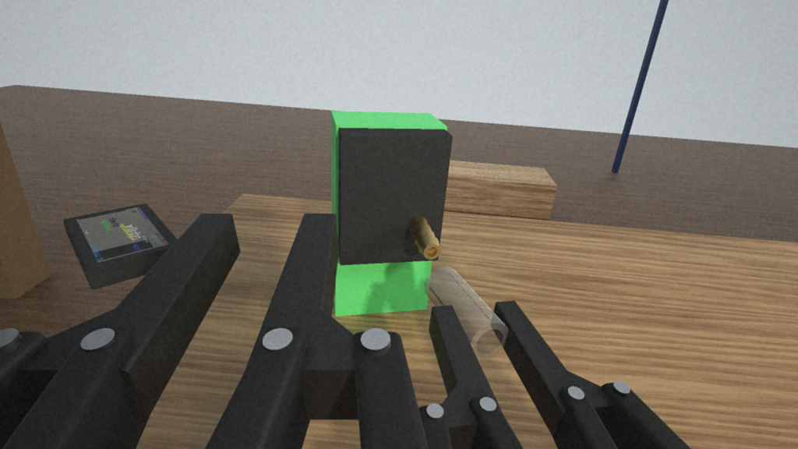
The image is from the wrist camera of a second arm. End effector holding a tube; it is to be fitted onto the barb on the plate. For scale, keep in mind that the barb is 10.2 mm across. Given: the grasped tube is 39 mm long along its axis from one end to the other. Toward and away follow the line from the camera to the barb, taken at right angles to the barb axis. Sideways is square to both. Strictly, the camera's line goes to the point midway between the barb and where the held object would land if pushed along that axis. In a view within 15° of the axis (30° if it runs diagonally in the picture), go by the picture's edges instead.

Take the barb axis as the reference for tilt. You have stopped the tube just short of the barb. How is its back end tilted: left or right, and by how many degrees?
Right, 8°
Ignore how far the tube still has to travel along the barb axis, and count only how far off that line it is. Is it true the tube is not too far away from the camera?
No
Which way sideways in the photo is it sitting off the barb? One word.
left
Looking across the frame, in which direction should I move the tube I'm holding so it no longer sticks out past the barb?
To the right.
